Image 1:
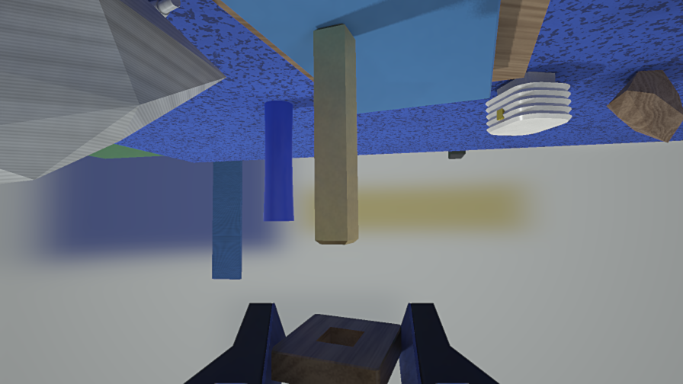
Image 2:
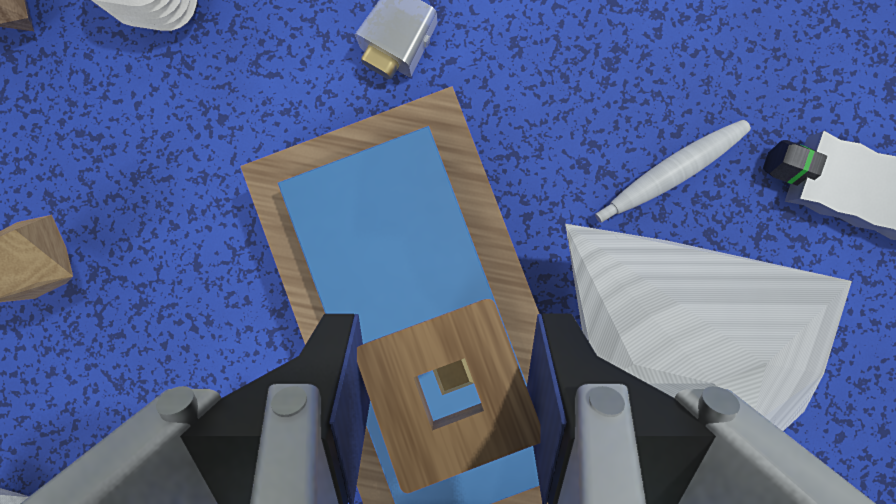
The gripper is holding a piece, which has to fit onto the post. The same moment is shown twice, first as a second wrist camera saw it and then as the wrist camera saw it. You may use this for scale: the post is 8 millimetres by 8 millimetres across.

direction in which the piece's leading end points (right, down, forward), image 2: [0.00, 0.10, 0.99]
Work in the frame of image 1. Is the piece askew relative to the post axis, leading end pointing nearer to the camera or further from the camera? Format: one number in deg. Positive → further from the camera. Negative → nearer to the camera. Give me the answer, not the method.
-4.4
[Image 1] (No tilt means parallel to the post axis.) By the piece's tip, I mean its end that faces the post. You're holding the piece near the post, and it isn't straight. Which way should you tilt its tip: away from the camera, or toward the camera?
away
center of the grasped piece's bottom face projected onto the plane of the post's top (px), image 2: (449, 362)
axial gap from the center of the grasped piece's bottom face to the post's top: 22.3 mm
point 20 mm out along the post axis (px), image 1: (338, 329)
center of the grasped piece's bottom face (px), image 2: (448, 387)
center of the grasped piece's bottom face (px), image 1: (341, 336)
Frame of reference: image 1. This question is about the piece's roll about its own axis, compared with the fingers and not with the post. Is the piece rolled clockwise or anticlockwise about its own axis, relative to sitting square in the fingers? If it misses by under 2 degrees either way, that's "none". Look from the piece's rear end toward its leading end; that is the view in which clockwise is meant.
anticlockwise
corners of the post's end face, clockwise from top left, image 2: (434, 365), (460, 356), (469, 381), (444, 391)
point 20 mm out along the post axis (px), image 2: (451, 398)
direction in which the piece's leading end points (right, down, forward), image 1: [0.00, -1.00, -0.01]
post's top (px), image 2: (452, 373)
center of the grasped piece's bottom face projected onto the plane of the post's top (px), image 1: (339, 242)
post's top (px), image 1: (337, 243)
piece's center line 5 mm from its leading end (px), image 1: (341, 356)
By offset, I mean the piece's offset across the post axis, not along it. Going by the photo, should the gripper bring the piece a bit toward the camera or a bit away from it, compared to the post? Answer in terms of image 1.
A bit toward the camera, 2.6 mm.
